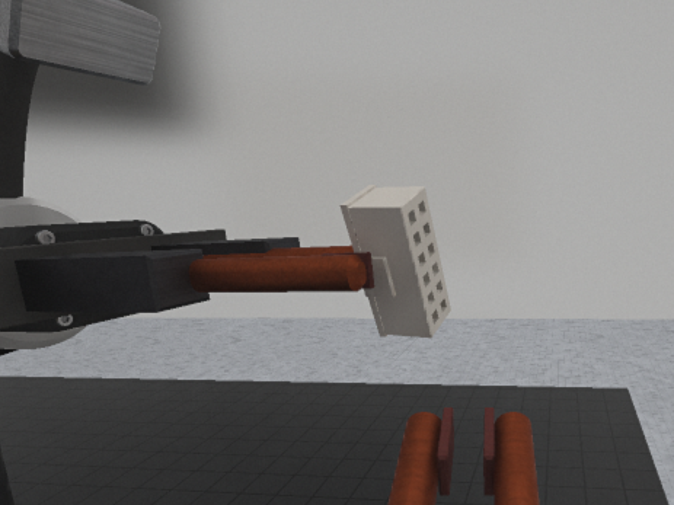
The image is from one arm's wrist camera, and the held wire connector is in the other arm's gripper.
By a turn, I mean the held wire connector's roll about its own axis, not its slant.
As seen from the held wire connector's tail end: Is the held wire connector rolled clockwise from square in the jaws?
yes
